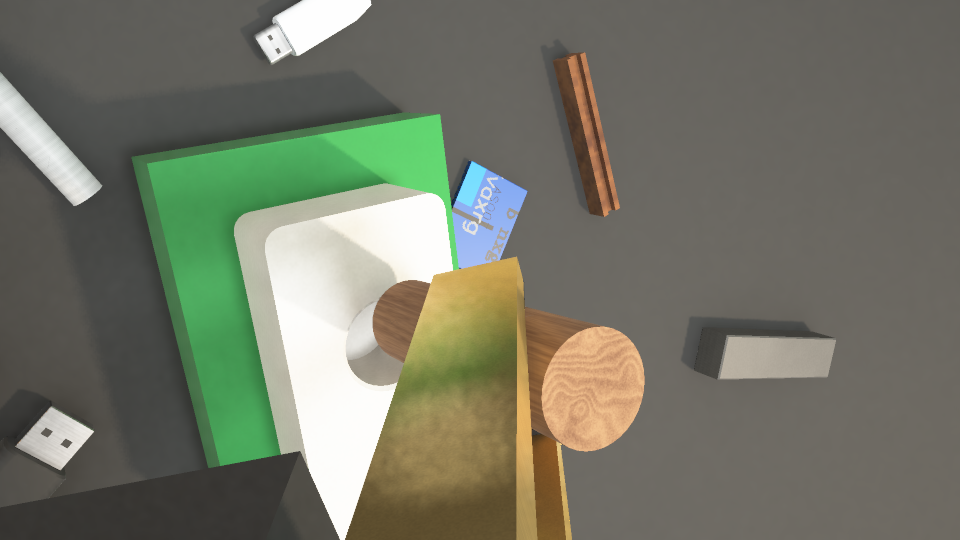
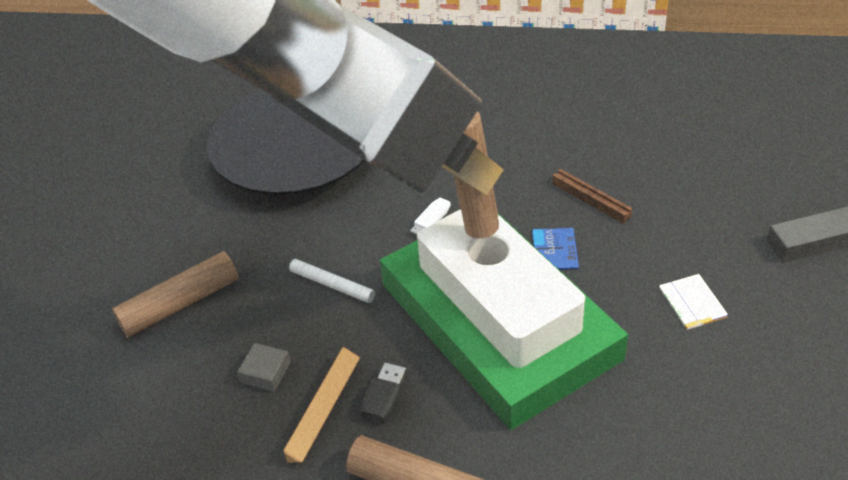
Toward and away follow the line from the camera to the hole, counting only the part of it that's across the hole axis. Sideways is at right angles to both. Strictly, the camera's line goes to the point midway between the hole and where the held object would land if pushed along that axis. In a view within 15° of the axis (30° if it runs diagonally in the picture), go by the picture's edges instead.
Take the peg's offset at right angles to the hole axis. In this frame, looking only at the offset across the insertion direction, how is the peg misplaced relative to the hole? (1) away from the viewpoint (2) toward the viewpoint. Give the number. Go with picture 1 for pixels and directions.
2
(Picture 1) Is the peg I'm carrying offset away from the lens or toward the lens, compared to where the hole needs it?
It's offset toward the lens.
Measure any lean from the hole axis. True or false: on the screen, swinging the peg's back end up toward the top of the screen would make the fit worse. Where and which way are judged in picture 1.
True
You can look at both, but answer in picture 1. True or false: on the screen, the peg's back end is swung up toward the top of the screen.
True
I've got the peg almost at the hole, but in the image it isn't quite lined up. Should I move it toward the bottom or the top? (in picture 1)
bottom
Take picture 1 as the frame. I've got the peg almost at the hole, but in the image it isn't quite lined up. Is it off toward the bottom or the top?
top
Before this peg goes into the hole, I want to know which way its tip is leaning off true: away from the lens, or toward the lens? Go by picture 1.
Away from the lens
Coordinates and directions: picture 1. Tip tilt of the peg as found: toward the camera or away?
As found, the tip is tilted 8° away from the camera.
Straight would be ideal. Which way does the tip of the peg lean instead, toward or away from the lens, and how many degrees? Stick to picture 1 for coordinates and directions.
Away from the lens, 8°
